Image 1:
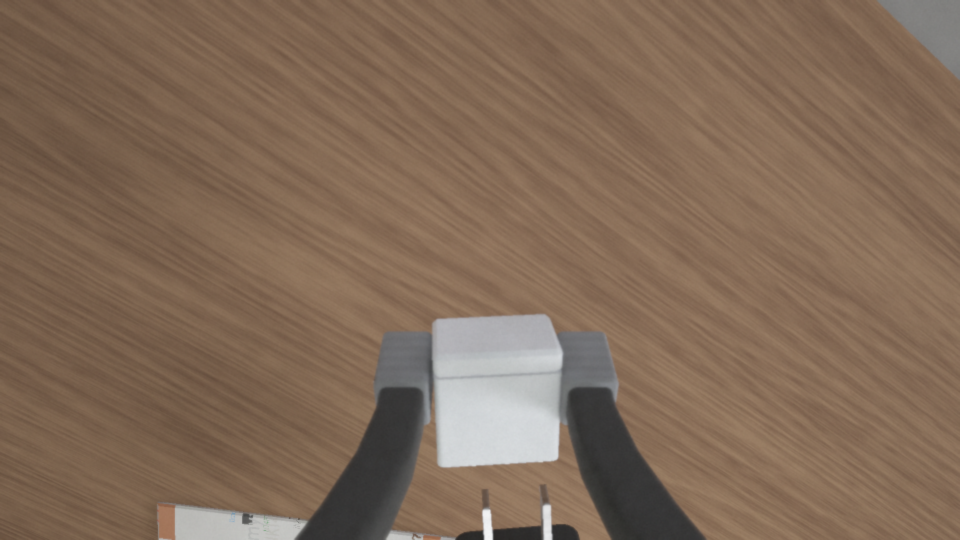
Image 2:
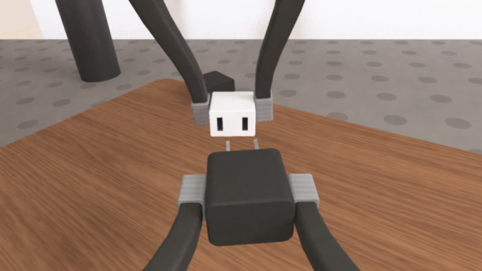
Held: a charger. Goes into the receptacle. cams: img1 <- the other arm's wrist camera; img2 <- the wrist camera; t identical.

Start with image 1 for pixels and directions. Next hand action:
Swing the charger's tail end 3° left, pivoting on its leading end. Shift the charger 4.2 mm left and 2.6 mm toward the camera. Then slide it straight in.
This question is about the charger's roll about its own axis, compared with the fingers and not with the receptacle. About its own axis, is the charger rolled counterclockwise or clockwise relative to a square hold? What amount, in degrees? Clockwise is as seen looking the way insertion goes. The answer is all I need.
counterclockwise, 2°
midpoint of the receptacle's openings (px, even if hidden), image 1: [494, 440]
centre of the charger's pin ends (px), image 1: [515, 495]
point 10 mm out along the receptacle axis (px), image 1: [495, 479]
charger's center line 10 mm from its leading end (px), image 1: [517, 531]
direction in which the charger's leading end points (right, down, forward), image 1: [-0.06, -0.92, -0.39]
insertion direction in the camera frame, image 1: [-0.01, -0.92, -0.39]
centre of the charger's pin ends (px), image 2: [241, 145]
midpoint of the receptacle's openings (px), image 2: [232, 124]
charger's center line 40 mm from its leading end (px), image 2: [248, 206]
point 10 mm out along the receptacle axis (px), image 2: [232, 134]
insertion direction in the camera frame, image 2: [-0.01, -0.52, 0.86]
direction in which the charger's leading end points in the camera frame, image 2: [-0.06, -0.52, 0.85]
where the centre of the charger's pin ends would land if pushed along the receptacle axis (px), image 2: [241, 127]
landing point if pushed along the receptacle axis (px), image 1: [515, 432]
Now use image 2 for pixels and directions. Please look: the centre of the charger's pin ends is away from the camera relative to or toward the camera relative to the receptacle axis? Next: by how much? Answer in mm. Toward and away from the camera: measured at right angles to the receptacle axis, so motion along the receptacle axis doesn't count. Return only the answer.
away, 2.0 mm
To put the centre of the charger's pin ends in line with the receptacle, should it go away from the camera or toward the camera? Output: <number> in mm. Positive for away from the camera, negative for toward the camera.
-2.0
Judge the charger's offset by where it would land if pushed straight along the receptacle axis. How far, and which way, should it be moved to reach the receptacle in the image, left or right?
4.5 mm left
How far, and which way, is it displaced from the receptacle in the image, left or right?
4.5 mm right
